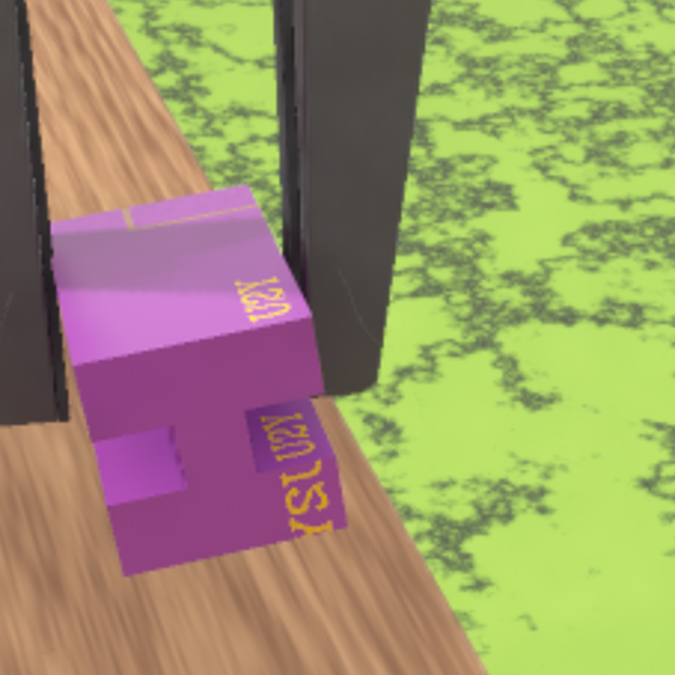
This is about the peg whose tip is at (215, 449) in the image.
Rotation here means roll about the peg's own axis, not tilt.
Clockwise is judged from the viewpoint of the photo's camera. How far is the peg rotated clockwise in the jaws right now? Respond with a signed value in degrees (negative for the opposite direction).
-7
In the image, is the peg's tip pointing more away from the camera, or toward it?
Toward
